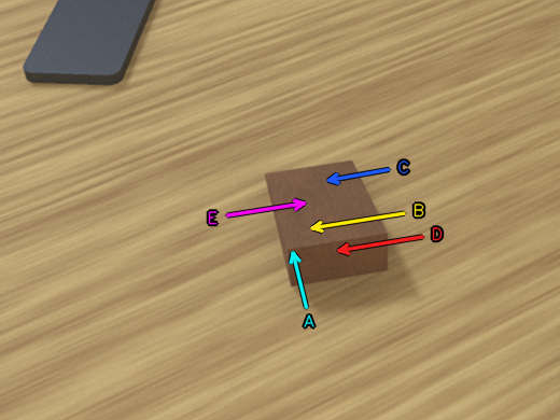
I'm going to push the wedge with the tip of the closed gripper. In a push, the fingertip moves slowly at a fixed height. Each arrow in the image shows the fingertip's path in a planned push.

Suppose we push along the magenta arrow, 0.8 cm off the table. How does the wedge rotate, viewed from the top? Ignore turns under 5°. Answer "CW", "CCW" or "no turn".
CW

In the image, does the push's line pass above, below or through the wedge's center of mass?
Above it

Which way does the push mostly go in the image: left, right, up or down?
right

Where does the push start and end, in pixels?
From (227, 215) to (303, 203)
